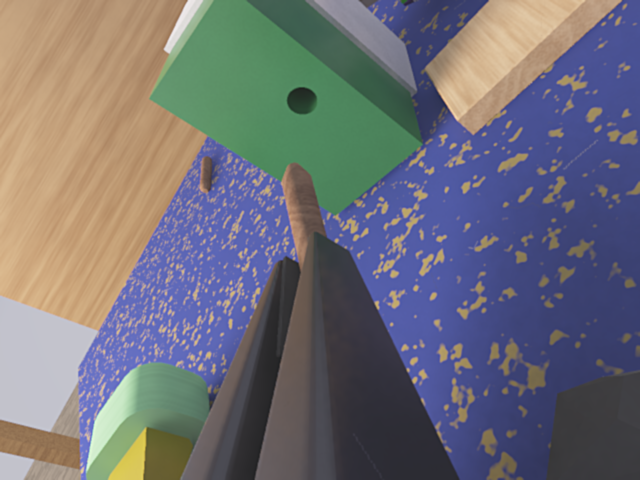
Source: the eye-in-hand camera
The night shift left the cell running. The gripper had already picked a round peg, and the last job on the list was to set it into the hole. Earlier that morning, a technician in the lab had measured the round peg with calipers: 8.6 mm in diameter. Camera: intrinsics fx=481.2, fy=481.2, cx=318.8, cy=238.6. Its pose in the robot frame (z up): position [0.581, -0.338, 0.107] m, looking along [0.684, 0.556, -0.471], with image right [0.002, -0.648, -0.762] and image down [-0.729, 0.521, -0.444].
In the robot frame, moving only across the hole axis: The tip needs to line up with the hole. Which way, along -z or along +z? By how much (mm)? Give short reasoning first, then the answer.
Move right ≈ 1.5 mm, along [0.00, -0.59, -0.81]
Move farther from the camera ≈ -3.5 mm, along [0.00, 0.81, -0.59]
z: 1.5 × -0.81 + -3.5 × -0.59 = 0.8 mm
So: +z, 0.8 mm
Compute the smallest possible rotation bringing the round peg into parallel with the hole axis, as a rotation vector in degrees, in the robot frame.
[0, 16, 0]
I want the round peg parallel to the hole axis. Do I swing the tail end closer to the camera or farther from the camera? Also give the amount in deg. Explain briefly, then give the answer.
Tip at (293, 167)
20 mm back along its center line: (306, 223)
If it were straight, that would be at (290, 215)
The difference has a component of 9.1 px farther from the camera
At about 2.73 px/mm, that's 9.1 / 2.73 = 3.3 mm
Its tail end leans asin(3.3 / 20) = 9° that way, so its tip points closer to the camera
So: Closer, 9°
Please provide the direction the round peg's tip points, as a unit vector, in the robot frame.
[0.96, -0.01, 0.28]
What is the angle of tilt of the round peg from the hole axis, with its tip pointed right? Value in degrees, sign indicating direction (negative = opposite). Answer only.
-13
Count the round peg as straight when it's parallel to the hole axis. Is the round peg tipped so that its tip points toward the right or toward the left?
Its tip points toward the left.
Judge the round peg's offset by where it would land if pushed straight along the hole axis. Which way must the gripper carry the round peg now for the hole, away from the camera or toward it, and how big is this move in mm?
Toward the camera, 3.5 mm.
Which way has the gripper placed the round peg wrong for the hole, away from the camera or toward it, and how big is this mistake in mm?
Away from the camera, 3.5 mm.
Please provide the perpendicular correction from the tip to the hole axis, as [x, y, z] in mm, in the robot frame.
[0.0, -3.7, 0.8]
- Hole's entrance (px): (302, 101)
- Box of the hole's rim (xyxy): [286, 86, 317, 114]
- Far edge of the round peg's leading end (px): (293, 171)
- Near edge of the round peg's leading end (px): (293, 162)
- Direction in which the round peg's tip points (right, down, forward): [-0.21, -0.83, 0.52]
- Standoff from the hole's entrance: 29.8 mm
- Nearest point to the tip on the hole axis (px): (299, 157)
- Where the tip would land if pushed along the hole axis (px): (297, 110)
